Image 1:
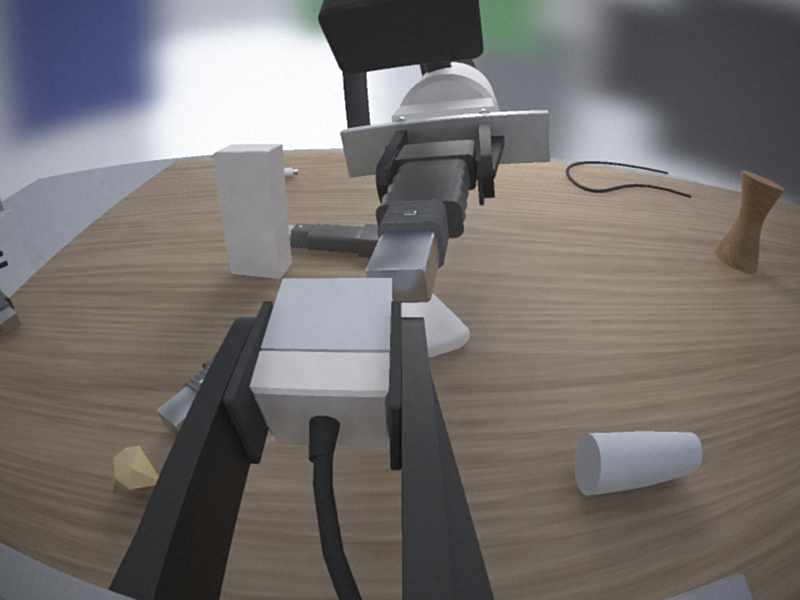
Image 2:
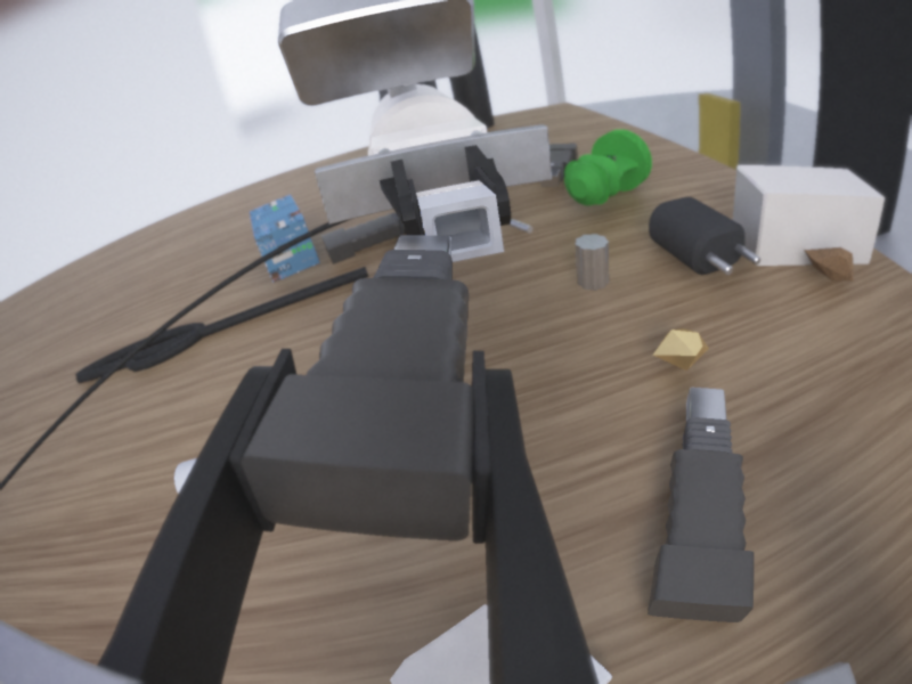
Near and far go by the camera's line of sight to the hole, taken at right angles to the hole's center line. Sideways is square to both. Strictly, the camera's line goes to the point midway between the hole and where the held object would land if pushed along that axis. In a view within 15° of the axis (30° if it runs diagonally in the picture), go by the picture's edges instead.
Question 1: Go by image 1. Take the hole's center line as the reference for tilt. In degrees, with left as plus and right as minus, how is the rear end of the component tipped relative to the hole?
-11.3°
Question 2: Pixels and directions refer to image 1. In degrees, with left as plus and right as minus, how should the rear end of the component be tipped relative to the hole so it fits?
+11.3°
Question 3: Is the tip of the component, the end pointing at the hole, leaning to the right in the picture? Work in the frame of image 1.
No
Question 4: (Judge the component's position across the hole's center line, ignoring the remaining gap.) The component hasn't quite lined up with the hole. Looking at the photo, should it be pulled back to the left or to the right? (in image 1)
It should be pulled back to the left.
